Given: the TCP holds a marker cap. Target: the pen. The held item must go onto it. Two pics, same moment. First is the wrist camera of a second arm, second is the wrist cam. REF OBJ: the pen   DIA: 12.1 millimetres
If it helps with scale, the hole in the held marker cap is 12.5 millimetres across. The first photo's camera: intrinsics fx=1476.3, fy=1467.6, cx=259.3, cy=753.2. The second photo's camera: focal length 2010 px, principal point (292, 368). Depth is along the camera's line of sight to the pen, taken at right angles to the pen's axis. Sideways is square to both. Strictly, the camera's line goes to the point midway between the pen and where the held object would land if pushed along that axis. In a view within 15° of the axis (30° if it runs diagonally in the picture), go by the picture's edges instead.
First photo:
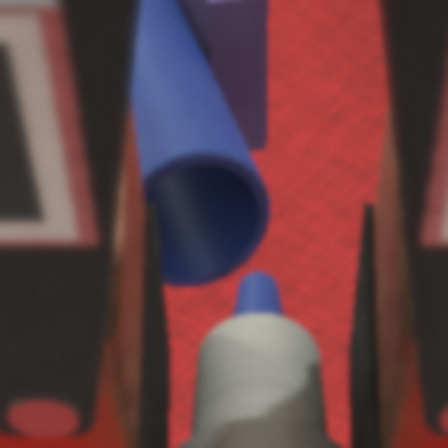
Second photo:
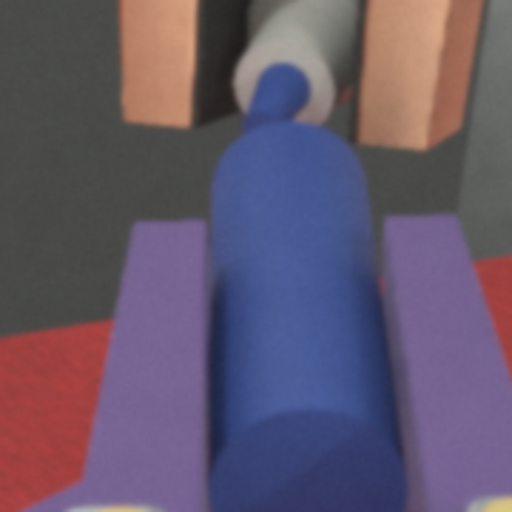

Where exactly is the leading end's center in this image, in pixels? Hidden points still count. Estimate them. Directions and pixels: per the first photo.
(197, 223)
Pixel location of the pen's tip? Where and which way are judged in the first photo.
(258, 288)
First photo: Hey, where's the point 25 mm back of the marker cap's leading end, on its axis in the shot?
(140, 88)
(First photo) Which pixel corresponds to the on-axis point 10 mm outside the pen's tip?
(257, 222)
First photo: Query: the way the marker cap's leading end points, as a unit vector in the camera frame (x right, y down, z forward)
[0.27, 0.78, -0.56]
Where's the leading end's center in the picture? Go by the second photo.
(289, 191)
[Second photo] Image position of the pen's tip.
(259, 127)
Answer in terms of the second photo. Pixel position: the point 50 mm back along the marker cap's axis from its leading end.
(307, 477)
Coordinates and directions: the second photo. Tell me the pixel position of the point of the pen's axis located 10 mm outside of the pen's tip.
(234, 166)
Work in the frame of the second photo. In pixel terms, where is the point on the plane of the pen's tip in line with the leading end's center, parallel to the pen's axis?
(315, 143)
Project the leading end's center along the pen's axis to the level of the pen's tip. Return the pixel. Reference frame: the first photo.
(194, 299)
